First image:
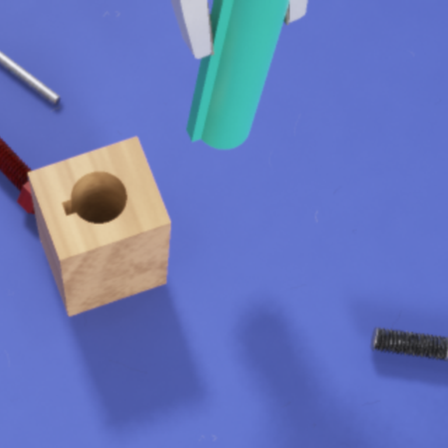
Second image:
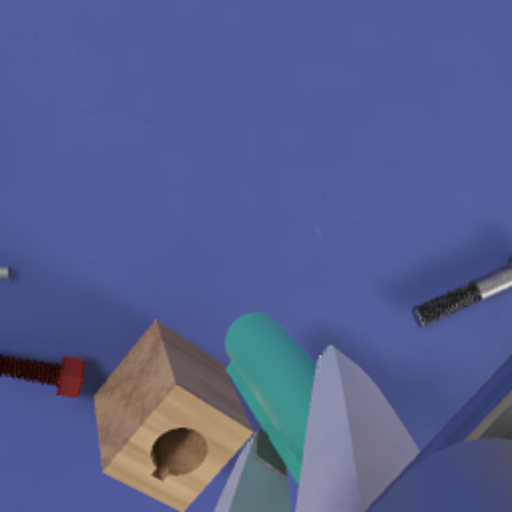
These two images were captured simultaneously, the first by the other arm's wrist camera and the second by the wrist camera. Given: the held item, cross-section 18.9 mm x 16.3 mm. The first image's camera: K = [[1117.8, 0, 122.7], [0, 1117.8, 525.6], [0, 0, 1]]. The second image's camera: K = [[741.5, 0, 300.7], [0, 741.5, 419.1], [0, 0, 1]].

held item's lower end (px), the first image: (222, 126)
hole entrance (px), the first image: (98, 197)
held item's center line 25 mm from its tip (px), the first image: (236, 73)
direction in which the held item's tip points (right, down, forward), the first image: [-0.07, 0.23, 0.97]
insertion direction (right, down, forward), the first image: [0.01, 0.18, 0.98]
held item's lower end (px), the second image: (253, 339)
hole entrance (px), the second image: (179, 452)
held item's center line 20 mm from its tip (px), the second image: (275, 367)
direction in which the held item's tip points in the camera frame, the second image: [-0.32, -0.43, 0.84]
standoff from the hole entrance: 3 mm
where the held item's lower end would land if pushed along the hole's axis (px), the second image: (250, 334)
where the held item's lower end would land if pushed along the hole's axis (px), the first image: (221, 132)
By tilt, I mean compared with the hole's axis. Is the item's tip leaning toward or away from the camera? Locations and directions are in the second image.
It's leaning away from the camera.
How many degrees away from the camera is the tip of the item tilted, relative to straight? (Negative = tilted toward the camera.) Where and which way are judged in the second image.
4°
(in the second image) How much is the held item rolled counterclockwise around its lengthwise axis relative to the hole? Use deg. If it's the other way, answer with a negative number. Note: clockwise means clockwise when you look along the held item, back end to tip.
3
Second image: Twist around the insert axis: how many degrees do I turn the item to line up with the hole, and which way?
3°, clockwise
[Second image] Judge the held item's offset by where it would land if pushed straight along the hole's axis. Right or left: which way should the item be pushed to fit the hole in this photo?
It should be pushed to the left.
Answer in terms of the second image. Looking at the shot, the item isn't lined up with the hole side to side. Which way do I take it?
Left
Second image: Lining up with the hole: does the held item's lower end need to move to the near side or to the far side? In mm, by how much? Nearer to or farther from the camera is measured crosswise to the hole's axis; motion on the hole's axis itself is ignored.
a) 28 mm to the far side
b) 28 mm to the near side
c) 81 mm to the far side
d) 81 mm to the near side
a
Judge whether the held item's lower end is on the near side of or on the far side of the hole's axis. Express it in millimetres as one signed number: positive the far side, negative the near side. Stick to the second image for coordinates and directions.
-28
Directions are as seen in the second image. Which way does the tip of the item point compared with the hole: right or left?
Left
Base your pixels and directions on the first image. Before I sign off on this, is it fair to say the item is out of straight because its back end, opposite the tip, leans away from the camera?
Yes
